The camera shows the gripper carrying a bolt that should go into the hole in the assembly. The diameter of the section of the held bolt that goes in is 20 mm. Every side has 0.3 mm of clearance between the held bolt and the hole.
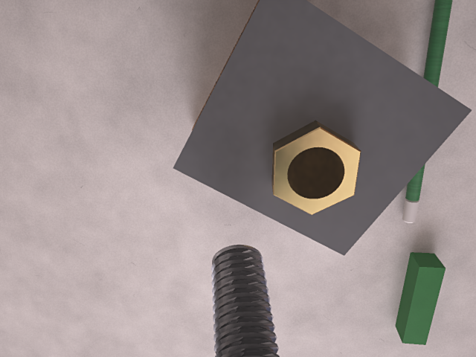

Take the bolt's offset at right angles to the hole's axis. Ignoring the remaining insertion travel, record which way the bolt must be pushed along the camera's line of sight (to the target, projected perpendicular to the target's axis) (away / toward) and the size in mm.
Toward, 27 mm

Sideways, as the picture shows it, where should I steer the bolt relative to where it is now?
Further right

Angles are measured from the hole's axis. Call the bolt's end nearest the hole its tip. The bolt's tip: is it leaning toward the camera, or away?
toward

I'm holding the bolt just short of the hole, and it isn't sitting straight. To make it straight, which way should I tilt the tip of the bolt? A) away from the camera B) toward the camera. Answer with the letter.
A

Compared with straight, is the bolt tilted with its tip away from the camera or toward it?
It's tilted with its tip toward the camera.

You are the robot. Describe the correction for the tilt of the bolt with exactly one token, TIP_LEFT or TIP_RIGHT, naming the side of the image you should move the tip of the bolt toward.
TIP_RIGHT

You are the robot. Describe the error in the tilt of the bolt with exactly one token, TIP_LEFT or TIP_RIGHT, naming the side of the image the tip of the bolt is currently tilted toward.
TIP_LEFT
